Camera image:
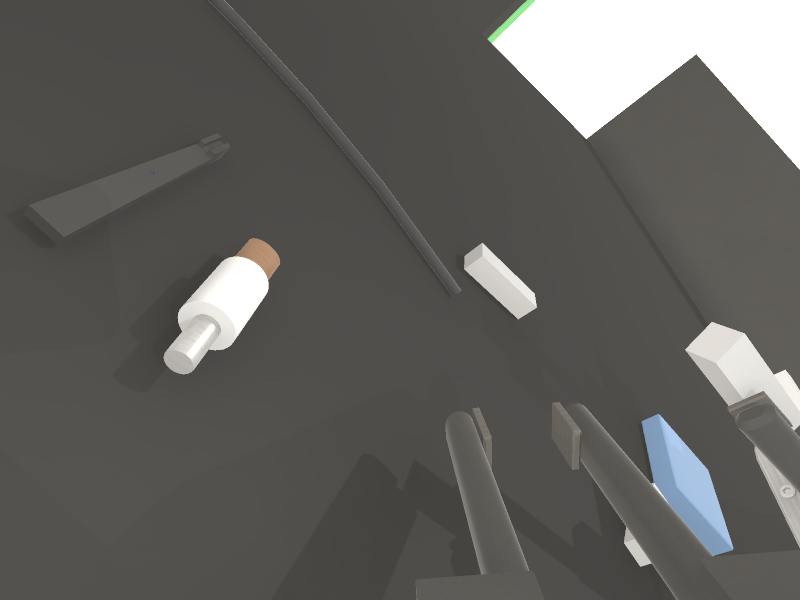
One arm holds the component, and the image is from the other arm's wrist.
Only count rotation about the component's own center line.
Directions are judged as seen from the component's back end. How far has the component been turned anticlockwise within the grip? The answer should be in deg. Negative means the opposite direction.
-30.9
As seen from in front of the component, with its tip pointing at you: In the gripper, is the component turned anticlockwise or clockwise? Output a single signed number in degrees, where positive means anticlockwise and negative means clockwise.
30.9
